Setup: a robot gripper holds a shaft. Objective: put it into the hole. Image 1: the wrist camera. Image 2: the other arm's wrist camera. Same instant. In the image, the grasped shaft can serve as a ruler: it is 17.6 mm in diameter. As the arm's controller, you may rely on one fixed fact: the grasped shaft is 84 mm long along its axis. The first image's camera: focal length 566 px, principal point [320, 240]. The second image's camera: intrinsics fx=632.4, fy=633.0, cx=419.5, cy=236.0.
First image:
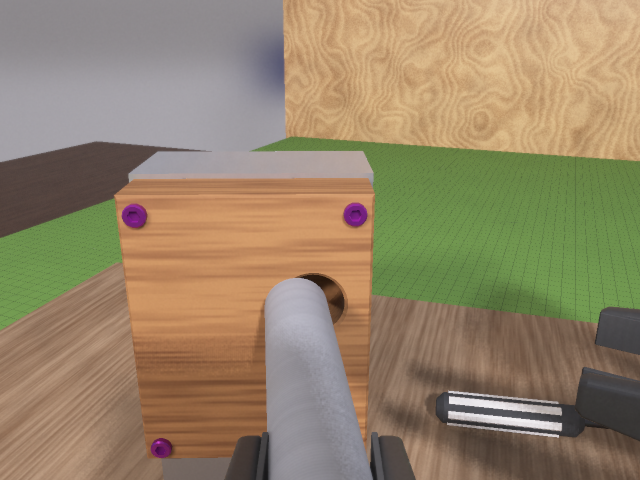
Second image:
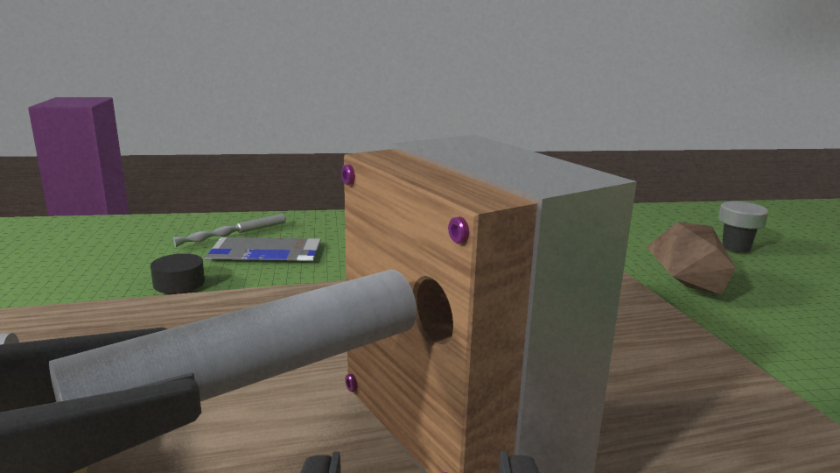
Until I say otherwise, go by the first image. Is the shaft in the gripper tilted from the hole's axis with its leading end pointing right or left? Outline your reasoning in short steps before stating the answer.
Leading end at [296, 306]
50 mm back along its center line: [311, 418]
If it were straight, that would be at [290, 419]
The difference has a component of 20.6 px right
At about 5.04 px/mm, that's 20.6 / 5.04 = 4.1 mm
Its back end leans asin(4.1 / 50) = 5° that way, so its leading end points left
Final answer: left
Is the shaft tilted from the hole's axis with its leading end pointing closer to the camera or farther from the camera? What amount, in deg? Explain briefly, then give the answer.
Leading end at [296, 306]
50 mm back along its center line: [311, 418]
If it were straight, that would be at [290, 419]
The difference has a component of 0.5 px closer to the camera
At about 4.21 px/mm, that's 0.5 / 4.21 = 0.1 mm
Its back end leans asin(0.1 / 50) = 0° that way
Final answer: 0°
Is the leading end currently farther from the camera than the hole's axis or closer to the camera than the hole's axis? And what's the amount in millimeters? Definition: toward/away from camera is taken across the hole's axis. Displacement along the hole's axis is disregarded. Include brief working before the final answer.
The first image: leading end at [296, 306], hole at [313, 305]
The second image: leading end at [397, 300], hole at [431, 312]
Let g be the gap along the axis, d the offset away from the first image's camera, and s the offset to the right in the first image
s ≈ -4.9 mm
In the first image it looks 0.3 mm out along the axis: 0.44 g + 0.9 d + 0.03 s = 0.3
In the second image it looks 8.3 mm out along the axis: 0.86 g + 0.27 d - 0.42 s = 8.3
Solving: g = 8.4 mm, d = -3.6 mm
Final answer: closer, 3.6 mm
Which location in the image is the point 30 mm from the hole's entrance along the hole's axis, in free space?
[314, 359]
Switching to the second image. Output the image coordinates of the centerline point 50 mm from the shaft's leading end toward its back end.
[222, 353]
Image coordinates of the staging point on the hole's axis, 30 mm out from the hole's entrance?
[334, 339]
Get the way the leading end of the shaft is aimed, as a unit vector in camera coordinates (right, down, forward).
[0.80, -0.19, 0.58]
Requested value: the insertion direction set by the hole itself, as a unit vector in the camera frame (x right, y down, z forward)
[0.84, -0.17, 0.51]
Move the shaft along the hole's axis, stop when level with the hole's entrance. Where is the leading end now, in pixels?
[422, 294]
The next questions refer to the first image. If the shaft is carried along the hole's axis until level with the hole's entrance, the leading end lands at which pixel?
[296, 294]
